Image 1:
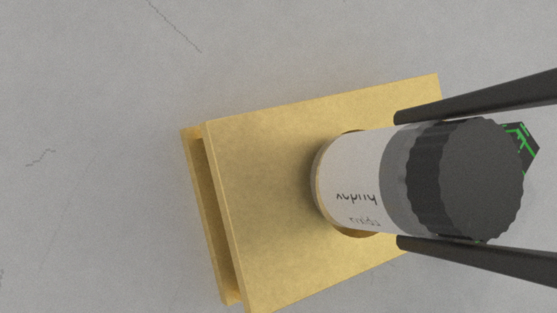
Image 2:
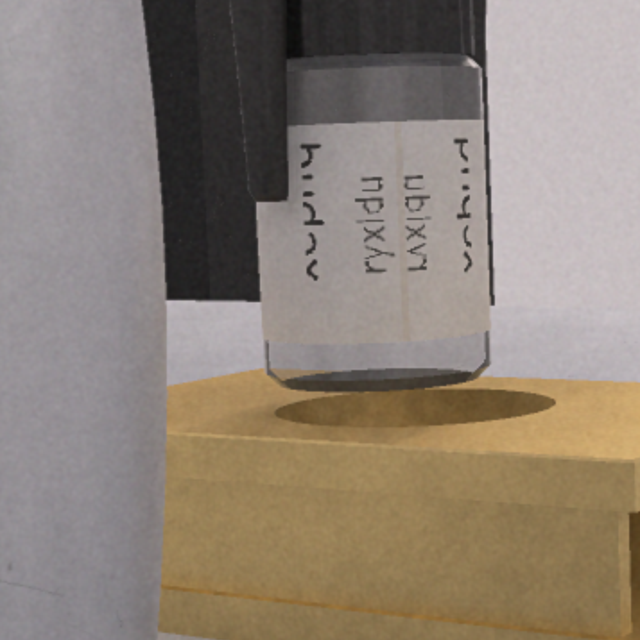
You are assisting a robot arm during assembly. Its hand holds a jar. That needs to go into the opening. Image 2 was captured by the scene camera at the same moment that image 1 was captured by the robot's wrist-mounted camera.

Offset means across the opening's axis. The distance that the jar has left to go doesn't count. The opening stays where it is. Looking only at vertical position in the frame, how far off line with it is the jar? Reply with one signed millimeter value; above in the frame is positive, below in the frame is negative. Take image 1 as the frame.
+1.2 mm
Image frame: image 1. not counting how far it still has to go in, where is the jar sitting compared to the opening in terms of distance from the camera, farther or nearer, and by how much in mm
nearer, 9.4 mm
